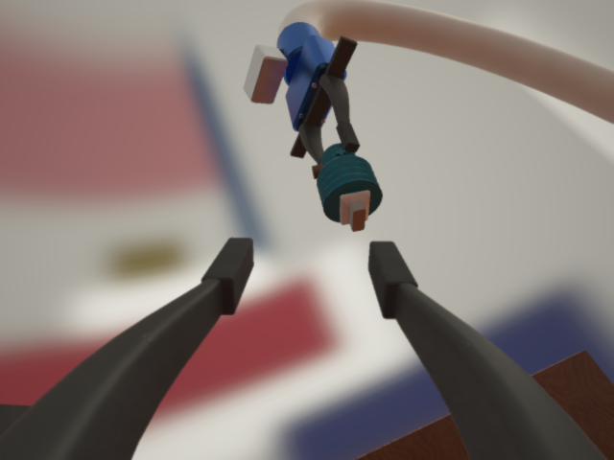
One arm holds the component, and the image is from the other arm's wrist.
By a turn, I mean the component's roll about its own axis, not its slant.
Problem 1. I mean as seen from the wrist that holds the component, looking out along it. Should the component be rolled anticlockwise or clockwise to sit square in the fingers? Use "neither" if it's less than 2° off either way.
anticlockwise
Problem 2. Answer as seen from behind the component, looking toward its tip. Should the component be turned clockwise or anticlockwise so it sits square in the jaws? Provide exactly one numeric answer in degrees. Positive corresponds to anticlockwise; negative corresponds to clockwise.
27
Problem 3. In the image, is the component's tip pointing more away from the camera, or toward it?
toward
